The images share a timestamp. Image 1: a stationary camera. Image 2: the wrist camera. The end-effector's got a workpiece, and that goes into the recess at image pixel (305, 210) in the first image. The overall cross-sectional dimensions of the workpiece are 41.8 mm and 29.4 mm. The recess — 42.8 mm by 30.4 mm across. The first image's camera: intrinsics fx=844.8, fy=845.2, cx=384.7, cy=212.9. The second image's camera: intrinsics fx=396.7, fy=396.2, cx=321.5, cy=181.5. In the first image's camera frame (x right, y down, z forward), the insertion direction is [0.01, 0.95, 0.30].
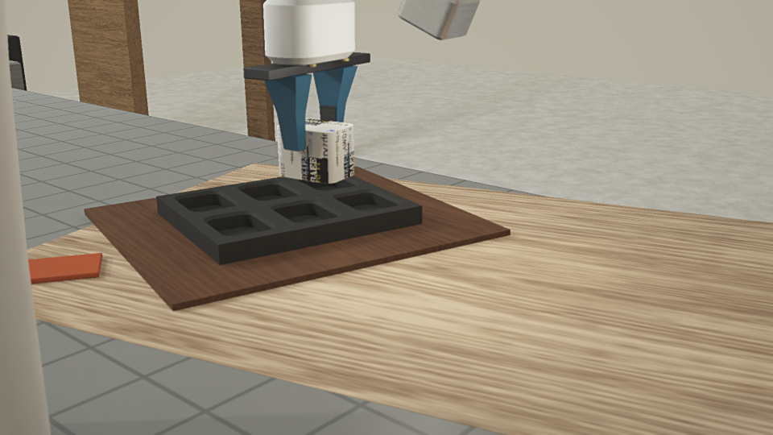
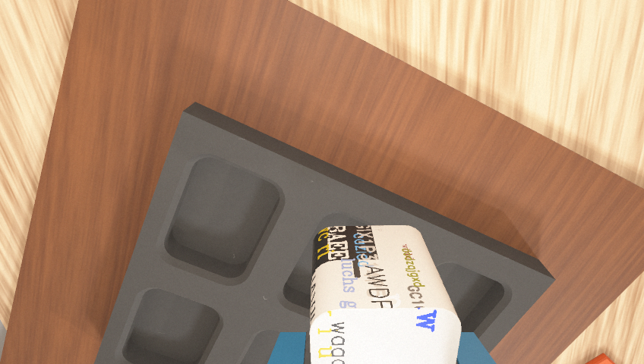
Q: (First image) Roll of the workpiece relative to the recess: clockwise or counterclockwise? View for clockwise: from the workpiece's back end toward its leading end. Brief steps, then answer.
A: Across its leading end, its midline runs from (290, 170) to (344, 178)
Matched to the recess, that would run from (302, 167) to (332, 182)
So it's rolled about 27° counterclockwise
=> Counterclockwise

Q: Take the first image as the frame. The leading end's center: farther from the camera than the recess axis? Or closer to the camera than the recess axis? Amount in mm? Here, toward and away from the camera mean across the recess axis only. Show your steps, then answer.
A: The first image: leading end at (317, 174), recess at (305, 210)
The second image: leading end at (366, 290), recess at (339, 273)
Let g be the gap along the axis, d the offset away from the first image's camera, and s the offset to the right in the first image
s ≈ 8.1 mm
In the first image it looks 22.2 mm out along the axis: 0.96 g + 0.29 d = 22.2
In the second image it looks 7.4 mm across the axis (right is positive): -0.82 d - 0.57 s = 7.4
Solving: g = 27.6 mm, d = -14.7 mm
=> 14.7 mm closer

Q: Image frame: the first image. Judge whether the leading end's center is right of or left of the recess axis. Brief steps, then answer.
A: Leading end at (317, 174), recess at (305, 210)
Gap along the axis ≈ 27.6 mm
Pushed straight in, it lands at (318, 216)
Its miss has a component of 12.7 px right
Scale that way ≈ 1.57 px/mm
Offset = 12.7 / 1.57 = 8.1 mm
=> Right

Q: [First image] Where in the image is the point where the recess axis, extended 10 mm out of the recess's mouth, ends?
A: (305, 195)

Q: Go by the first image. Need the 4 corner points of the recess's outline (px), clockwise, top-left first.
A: (270, 206), (311, 199), (341, 215), (298, 223)

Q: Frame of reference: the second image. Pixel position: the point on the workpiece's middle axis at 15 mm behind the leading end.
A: (372, 329)

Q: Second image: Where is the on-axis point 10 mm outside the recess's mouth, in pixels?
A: (340, 292)

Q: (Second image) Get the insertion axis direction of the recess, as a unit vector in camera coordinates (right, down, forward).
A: [0.00, -0.41, 0.91]

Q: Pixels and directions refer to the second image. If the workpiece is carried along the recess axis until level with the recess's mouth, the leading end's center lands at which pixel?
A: (358, 237)
